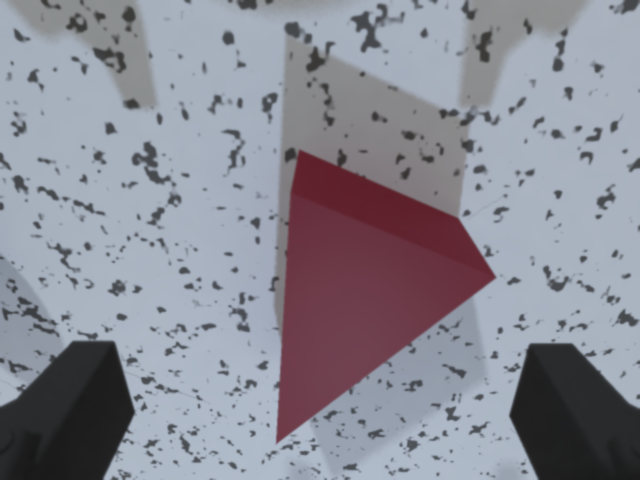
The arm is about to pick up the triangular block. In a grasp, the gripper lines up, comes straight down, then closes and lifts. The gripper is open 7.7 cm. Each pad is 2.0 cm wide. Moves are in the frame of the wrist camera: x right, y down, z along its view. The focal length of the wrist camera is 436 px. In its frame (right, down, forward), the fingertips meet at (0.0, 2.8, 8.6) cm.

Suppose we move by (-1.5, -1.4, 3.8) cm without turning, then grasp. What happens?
A finger hits the triangular block on the way in.
